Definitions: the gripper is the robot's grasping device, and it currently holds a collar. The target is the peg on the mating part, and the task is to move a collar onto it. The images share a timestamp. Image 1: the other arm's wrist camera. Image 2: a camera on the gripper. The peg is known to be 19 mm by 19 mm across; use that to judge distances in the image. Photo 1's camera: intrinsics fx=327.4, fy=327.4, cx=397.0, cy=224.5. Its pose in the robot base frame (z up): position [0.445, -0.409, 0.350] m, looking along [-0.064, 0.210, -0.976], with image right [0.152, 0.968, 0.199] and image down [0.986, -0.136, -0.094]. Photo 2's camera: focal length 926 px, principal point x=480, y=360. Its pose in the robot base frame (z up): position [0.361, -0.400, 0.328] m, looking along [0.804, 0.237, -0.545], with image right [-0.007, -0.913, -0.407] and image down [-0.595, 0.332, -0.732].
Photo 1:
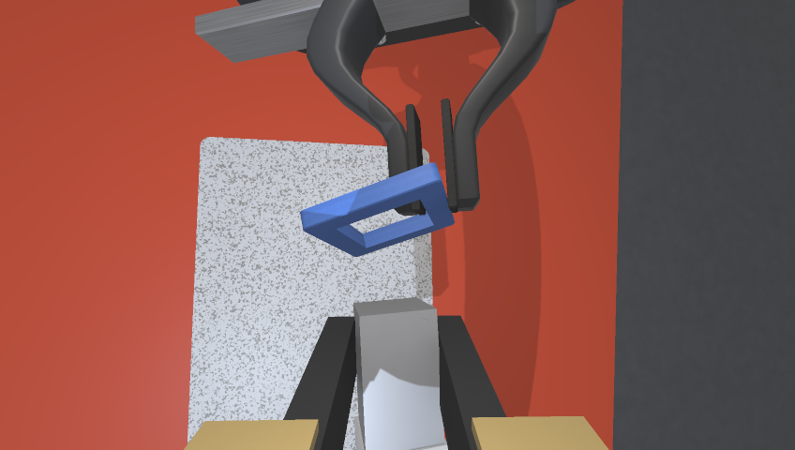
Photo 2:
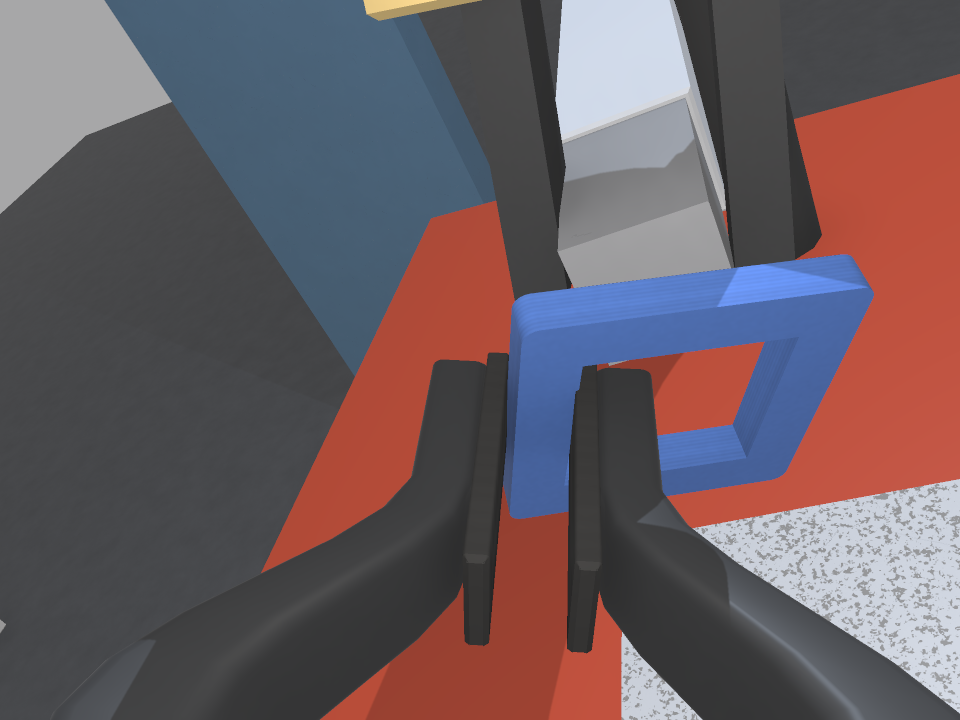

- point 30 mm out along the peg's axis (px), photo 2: x=673, y=450
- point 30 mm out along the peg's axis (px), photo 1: x=385, y=194
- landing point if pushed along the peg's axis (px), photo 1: x=393, y=306
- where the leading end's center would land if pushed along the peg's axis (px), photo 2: x=648, y=277
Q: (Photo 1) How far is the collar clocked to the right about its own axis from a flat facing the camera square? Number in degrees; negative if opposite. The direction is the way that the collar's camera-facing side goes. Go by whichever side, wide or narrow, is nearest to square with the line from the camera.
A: -11.1
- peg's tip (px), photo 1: x=391, y=305
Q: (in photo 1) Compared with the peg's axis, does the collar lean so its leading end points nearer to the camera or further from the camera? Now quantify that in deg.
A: nearer, 17.5°
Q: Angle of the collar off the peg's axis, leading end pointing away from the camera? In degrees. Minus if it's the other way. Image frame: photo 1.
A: -17.5
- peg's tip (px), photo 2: x=655, y=289
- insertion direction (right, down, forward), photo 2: [0.09, -0.60, 0.79]
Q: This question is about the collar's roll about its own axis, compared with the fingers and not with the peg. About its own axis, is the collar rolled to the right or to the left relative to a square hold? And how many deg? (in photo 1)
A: left, 1.8°
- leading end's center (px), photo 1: x=389, y=226
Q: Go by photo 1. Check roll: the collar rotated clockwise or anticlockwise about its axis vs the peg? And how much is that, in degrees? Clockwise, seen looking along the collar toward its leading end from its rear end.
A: clockwise, 24.3°
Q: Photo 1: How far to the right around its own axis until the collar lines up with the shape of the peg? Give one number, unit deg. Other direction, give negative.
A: 24.3
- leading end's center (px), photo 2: x=659, y=381
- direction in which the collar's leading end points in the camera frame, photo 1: [0.26, 0.90, -0.34]
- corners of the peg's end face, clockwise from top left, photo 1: x=353, y=302, x=416, y=297, x=436, y=308, x=359, y=316
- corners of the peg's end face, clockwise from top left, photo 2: x=557, y=251, x=708, y=200, x=750, y=325, x=609, y=365
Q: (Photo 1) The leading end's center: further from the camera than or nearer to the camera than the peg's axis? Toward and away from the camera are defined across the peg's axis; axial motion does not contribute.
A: nearer
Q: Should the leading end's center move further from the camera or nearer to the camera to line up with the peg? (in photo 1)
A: further
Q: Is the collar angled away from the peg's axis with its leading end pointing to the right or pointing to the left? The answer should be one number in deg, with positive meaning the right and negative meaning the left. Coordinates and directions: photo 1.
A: 11.4
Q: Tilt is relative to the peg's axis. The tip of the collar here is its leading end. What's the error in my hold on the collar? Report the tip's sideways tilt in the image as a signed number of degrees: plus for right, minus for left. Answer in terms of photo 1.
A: 11.4°
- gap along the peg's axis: 21.0 mm
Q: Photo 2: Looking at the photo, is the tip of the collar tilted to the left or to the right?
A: To the left.
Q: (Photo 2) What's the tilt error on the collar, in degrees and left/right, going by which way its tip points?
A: 12.1° left
